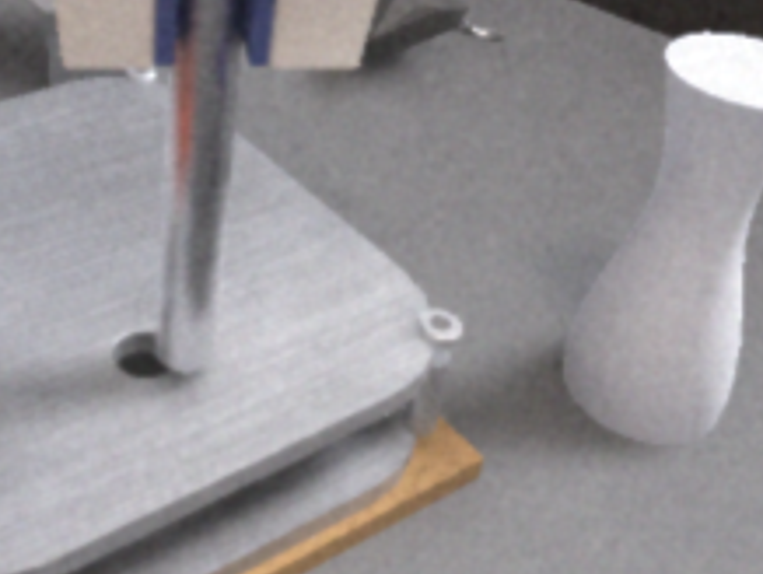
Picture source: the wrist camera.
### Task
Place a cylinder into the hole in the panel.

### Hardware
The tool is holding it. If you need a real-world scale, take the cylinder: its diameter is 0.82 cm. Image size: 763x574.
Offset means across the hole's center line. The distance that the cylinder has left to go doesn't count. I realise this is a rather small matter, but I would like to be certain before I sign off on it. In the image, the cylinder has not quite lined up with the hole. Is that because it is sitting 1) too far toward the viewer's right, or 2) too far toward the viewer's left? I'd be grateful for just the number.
1
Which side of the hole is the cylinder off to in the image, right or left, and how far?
Right, 5.5 mm
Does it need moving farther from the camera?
Yes.
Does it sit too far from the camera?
No.
